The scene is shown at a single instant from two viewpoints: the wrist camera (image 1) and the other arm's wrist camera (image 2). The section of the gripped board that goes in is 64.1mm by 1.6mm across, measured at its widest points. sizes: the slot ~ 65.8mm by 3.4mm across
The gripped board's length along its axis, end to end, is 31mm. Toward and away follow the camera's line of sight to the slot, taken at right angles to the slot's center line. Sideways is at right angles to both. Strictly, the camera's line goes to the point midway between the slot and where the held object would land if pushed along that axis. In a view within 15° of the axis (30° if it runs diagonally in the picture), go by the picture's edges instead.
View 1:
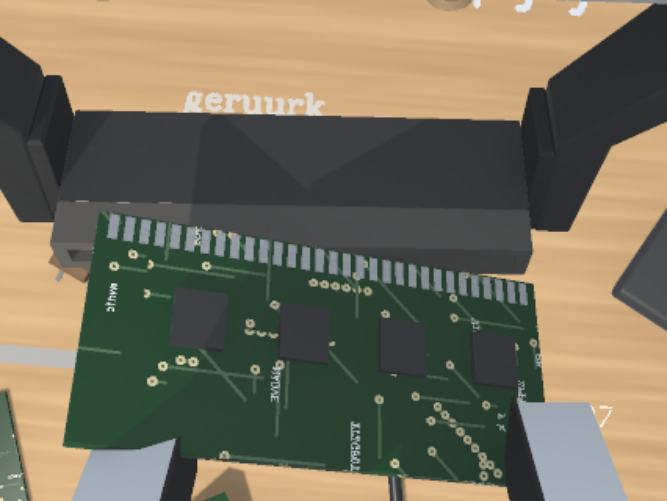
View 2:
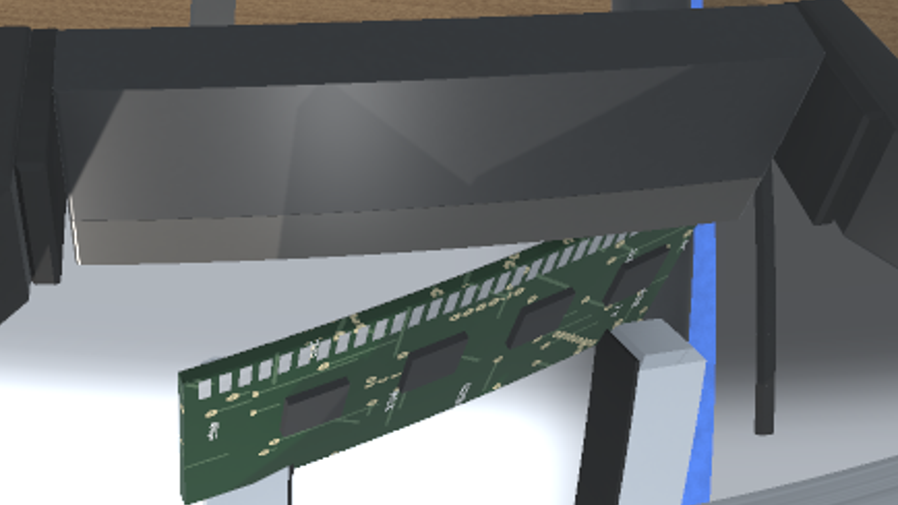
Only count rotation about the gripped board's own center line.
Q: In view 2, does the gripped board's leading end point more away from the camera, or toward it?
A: toward
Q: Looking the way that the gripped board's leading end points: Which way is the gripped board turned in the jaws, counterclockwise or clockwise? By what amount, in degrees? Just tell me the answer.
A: clockwise, 18°
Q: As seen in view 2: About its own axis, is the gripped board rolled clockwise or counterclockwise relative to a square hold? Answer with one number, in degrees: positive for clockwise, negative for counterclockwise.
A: -18
